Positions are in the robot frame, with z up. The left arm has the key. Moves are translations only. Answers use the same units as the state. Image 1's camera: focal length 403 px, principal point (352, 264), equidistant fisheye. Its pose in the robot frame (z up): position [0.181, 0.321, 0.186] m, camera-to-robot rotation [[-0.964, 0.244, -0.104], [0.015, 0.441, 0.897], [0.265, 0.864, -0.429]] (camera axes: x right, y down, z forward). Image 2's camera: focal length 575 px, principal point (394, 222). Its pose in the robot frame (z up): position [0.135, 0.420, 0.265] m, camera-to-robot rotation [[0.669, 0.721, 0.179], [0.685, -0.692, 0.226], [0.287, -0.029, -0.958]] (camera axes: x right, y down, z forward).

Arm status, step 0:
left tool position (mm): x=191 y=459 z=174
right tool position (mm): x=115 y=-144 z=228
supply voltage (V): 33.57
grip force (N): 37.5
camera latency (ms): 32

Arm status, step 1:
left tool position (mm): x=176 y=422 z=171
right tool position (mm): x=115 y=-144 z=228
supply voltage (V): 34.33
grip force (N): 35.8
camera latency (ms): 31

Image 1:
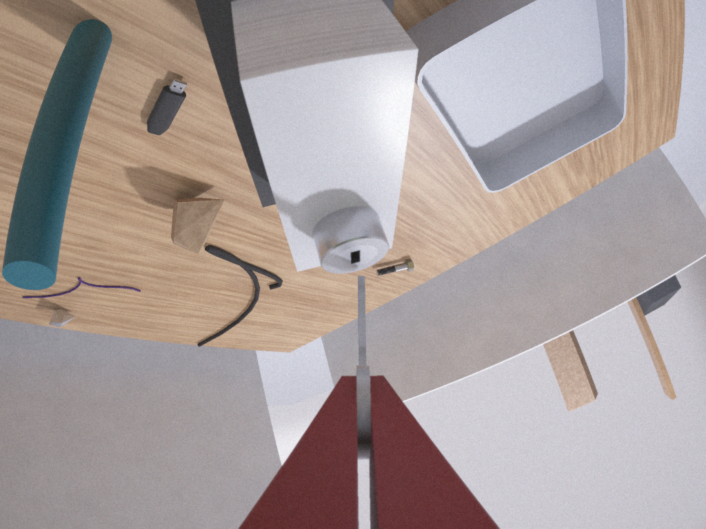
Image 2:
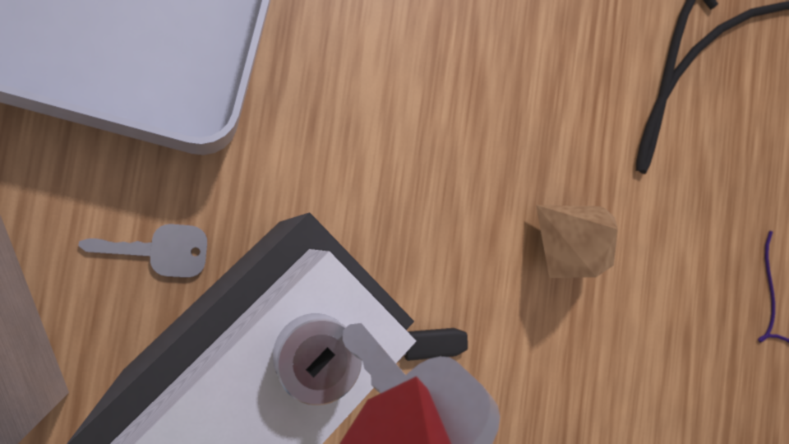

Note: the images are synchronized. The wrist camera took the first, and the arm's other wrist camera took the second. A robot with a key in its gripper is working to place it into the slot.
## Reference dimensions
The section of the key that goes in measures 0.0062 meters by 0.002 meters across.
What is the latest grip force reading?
35.8 N

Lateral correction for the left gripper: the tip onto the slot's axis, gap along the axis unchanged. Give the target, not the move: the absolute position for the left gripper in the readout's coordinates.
x=177 y=413 z=171
